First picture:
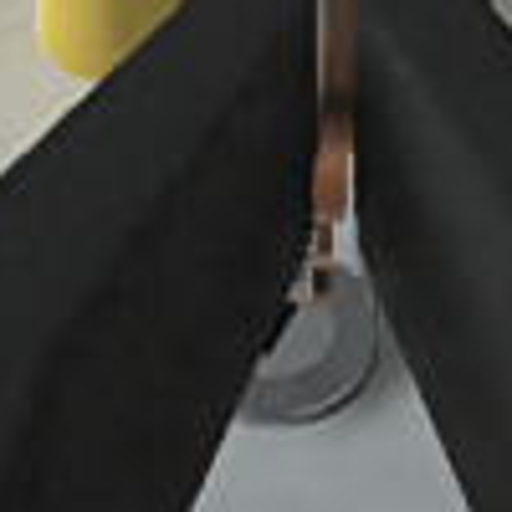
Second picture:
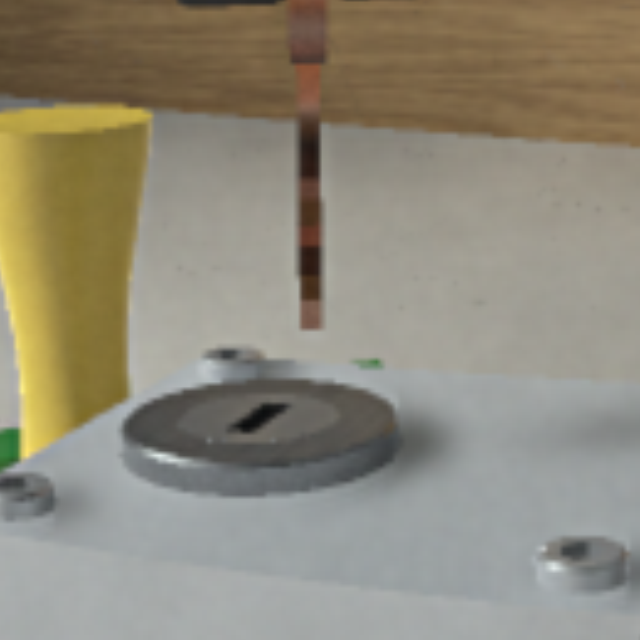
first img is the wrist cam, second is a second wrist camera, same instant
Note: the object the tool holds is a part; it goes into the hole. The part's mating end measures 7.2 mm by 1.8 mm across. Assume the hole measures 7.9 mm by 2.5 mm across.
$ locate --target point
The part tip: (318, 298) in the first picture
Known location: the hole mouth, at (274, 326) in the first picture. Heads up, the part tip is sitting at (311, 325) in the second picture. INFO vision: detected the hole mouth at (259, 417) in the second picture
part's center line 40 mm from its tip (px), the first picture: (338, 36)
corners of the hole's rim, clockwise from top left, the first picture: (279, 296), (300, 303), (269, 357), (248, 349)
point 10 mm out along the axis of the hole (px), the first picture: (274, 272)
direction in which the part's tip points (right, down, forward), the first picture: [-0.06, 0.72, 0.69]
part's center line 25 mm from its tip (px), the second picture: (307, 18)
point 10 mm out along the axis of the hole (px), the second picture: (252, 302)
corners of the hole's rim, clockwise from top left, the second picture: (224, 430), (265, 402), (292, 405), (252, 433)
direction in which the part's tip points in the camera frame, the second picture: [0.00, 1.00, 0.06]
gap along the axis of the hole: 8 mm
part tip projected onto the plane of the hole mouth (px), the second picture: (316, 423)
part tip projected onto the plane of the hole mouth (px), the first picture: (317, 343)
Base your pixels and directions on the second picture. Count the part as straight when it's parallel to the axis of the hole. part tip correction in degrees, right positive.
2
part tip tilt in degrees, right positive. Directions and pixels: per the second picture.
-2
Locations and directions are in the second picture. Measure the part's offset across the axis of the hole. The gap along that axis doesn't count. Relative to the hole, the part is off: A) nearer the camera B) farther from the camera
A
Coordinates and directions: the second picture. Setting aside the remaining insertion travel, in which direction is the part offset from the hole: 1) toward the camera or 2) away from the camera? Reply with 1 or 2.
1
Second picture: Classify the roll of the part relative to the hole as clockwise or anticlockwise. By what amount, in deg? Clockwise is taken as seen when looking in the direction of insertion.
anticlockwise, 24°
